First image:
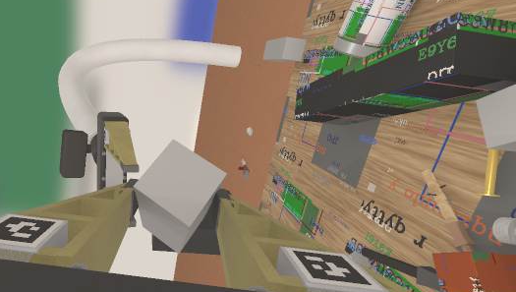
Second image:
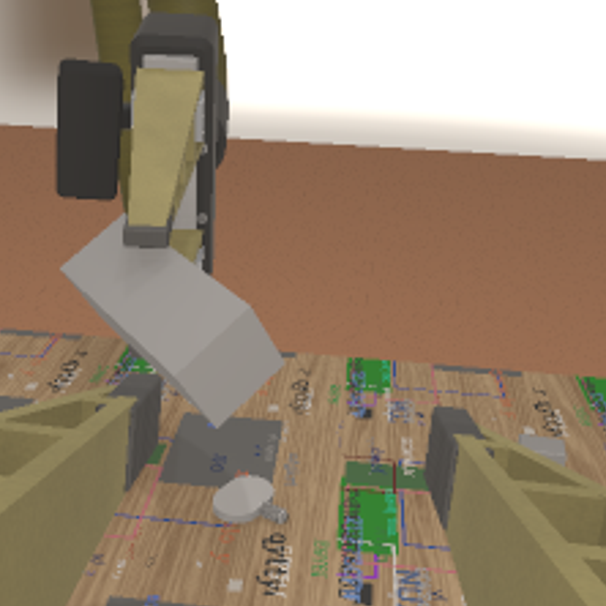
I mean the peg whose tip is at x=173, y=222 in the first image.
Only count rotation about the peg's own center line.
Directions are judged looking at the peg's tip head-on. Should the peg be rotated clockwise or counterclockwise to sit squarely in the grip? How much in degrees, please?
30 deg clockwise
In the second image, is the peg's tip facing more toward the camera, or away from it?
toward
